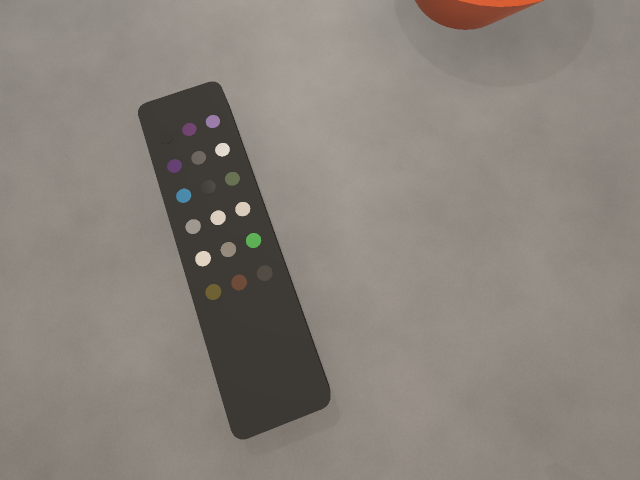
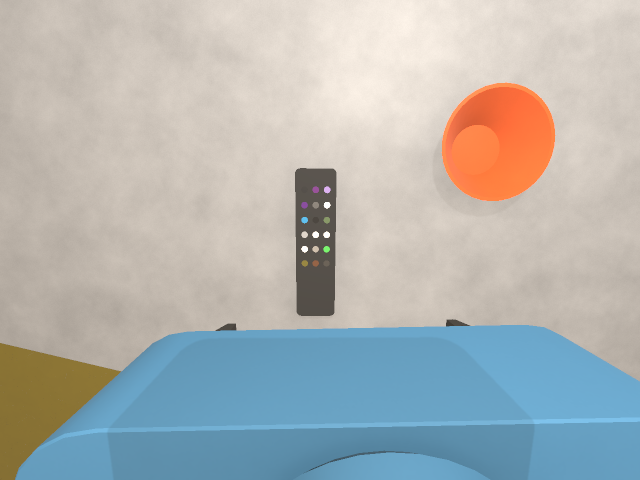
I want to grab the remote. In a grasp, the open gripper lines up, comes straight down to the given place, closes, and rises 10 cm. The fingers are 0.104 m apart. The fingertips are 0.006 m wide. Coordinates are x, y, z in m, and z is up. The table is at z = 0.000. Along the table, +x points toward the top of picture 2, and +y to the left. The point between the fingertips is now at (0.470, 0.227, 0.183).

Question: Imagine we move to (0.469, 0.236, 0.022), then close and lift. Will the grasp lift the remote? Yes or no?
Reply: No

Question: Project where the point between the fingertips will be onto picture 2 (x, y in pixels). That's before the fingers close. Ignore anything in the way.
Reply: (320, 255)
